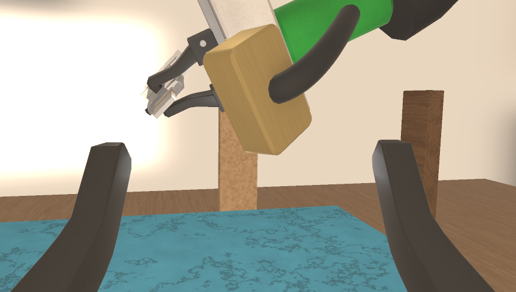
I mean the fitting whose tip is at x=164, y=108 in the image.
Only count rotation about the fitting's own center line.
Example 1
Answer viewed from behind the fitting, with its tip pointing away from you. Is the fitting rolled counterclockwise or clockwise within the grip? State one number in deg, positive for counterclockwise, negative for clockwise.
-21

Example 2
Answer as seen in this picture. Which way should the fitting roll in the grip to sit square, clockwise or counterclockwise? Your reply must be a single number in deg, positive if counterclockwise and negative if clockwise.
-21

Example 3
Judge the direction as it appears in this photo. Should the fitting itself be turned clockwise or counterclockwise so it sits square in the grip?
Clockwise
